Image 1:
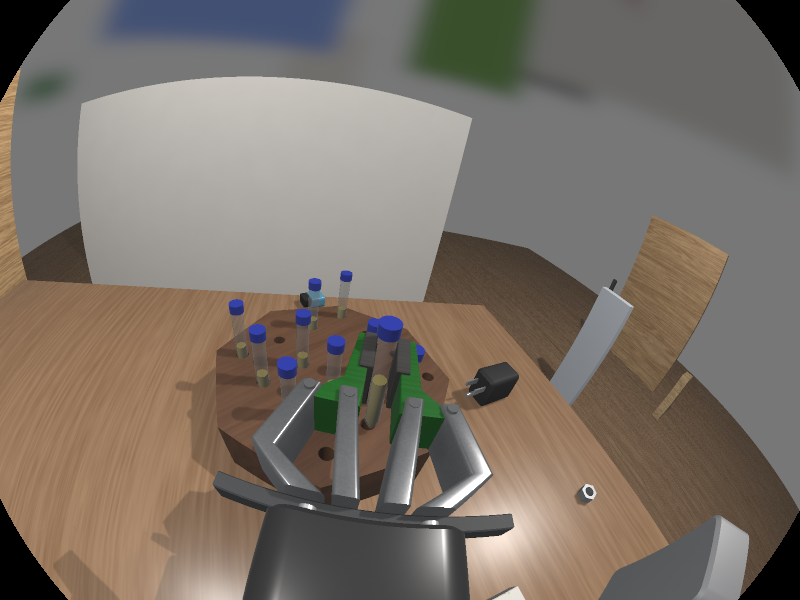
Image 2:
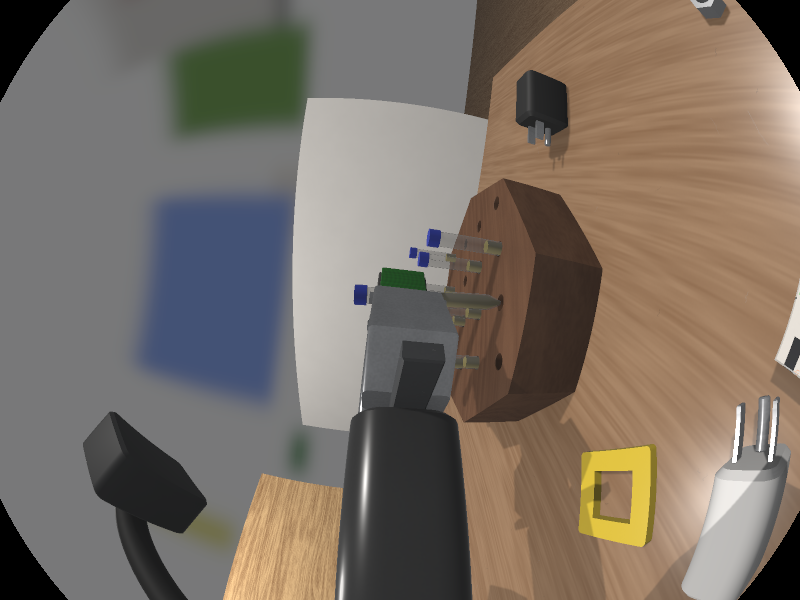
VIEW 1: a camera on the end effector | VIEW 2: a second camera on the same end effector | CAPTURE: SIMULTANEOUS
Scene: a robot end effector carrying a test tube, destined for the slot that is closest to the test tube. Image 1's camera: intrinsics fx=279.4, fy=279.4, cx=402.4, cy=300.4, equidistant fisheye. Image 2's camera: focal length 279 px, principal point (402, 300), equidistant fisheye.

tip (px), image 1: (370, 426)
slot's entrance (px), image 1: (367, 423)
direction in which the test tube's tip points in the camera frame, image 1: [-0.18, 0.84, 0.51]
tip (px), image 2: (500, 303)
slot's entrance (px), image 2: (499, 302)
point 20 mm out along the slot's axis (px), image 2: (469, 298)
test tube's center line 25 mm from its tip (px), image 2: (461, 300)
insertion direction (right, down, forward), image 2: [0.99, 0.11, 0.08]
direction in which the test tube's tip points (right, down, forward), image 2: [0.99, 0.06, 0.10]
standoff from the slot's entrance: 1.4 mm
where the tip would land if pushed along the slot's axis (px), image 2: (502, 303)
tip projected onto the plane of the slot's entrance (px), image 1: (370, 428)
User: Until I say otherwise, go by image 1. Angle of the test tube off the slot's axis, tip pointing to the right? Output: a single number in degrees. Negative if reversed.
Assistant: +1
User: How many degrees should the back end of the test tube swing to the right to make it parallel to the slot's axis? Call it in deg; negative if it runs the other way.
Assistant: +1
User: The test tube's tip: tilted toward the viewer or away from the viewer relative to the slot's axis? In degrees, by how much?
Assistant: 3° away
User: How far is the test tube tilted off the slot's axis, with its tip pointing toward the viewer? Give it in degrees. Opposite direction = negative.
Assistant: -3
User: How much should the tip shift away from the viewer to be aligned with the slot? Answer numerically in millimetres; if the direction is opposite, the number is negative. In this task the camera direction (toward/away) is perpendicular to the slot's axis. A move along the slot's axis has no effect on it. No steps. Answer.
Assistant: +3.1
